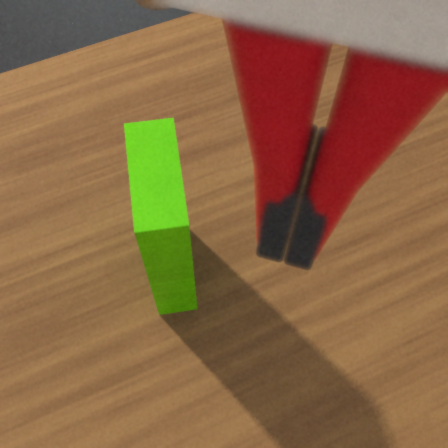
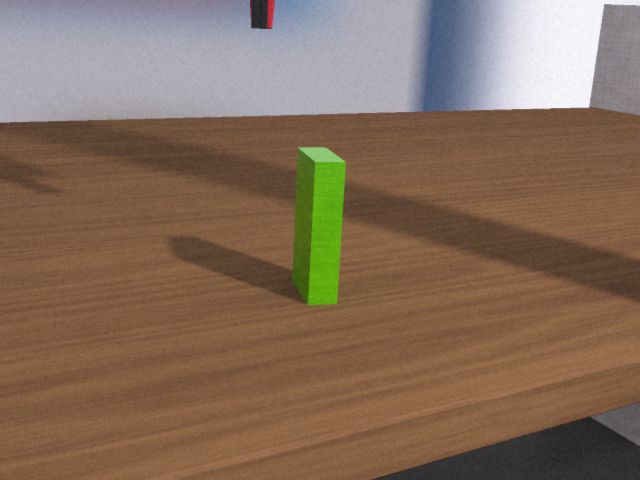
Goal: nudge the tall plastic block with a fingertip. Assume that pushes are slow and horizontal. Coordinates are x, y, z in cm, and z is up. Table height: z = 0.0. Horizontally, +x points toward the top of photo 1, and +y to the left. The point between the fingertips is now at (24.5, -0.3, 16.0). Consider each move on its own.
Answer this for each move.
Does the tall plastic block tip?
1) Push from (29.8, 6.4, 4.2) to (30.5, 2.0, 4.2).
Yes.
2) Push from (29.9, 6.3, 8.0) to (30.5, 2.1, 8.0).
Yes.
